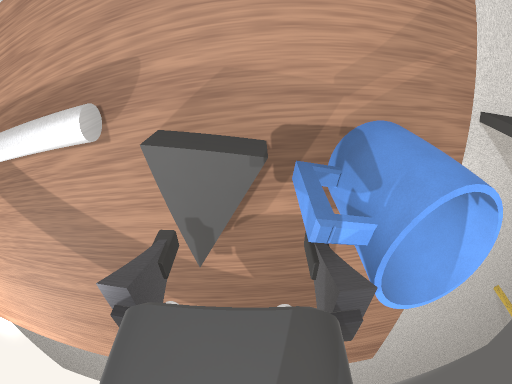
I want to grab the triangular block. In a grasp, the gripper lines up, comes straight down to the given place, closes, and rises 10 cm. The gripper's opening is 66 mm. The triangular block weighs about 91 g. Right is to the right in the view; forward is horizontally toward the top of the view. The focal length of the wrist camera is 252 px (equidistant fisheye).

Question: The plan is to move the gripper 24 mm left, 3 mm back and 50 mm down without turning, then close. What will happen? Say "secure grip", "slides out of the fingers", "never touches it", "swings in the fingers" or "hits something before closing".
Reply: secure grip
